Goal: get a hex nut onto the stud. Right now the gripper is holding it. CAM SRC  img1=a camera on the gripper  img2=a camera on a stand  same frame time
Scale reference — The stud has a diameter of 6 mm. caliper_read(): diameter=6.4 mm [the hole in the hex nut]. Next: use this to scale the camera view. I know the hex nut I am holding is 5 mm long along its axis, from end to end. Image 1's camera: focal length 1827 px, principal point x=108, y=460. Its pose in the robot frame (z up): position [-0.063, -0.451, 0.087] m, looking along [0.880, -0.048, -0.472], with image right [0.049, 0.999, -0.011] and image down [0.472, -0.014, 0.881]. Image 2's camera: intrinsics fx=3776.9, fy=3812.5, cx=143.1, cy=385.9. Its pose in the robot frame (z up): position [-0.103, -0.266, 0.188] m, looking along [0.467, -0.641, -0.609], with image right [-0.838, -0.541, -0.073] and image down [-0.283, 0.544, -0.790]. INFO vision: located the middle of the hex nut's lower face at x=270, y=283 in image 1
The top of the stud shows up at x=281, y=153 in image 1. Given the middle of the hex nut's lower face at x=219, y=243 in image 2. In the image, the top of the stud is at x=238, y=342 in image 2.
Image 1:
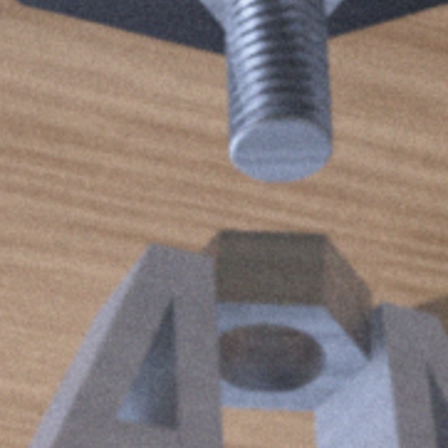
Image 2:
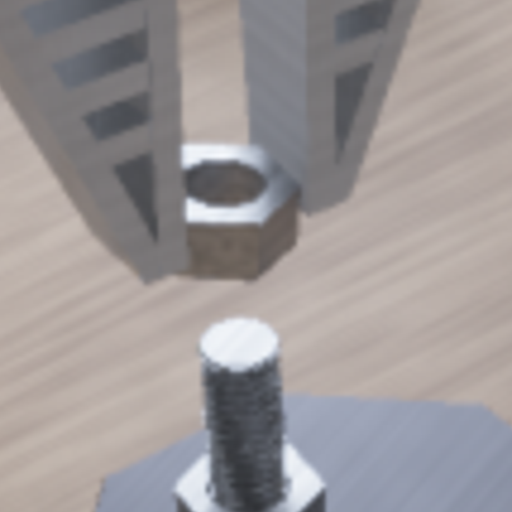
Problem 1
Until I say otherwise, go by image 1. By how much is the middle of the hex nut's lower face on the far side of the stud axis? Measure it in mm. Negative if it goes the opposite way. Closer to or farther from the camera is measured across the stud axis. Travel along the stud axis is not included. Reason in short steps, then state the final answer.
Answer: Image 1: leading end at x=270, y=283, stud at x=281, y=153
Image 2: leading end at x=219, y=243, stud at x=238, y=342
Let g be the gap along the axis, d the offset away from image 1's camera, and s the offset to the right in image 1
s ≈ -0.9 mm
In image 1 it looks 7.0 mm out along the axis: 0.79 g + 0.61 d = 7.0
In image 2 it looks -0.9 mm across the axis (right is positive): -0.86 d - 0.52 s = -0.9
Solving: g = 7.6 mm, d = 1.6 mm
=> 1.6

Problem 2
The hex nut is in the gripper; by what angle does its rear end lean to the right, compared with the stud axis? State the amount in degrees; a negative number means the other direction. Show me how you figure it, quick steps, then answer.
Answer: Leading end at x=270, y=283
10 mm back along its center line: x=262, y=435
If it were straight, that would be at x=276, y=443
The difference has a component of 13.4 px to the left
At about 19.25 px/mm, that's 13.4 / 19.25 = 0.7 mm
Its rear end leans asin(0.7 / 10) = 4° that way, so its leading end points to the right
=> -4

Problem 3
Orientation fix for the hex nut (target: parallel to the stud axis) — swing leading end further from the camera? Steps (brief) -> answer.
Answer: If it were straight, the hex nut would be seen about 56° from end-on
It's seen about 52° from end-on
Its rear end leans 56 - 52 = 4° nearer to the camera, so its leading end points further from the camera
=> no

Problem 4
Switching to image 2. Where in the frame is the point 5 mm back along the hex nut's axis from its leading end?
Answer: x=222, y=184

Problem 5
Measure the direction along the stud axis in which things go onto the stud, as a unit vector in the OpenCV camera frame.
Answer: [0.07, 0.79, 0.61]

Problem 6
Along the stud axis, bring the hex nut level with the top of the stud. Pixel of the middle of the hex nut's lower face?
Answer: x=225, y=330

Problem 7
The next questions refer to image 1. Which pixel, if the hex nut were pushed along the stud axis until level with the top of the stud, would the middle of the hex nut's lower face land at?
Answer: x=266, y=171

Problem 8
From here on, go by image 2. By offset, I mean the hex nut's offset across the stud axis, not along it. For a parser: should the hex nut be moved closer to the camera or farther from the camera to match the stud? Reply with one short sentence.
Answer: It should be moved closer to the camera.

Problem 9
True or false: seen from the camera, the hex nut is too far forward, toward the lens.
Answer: False
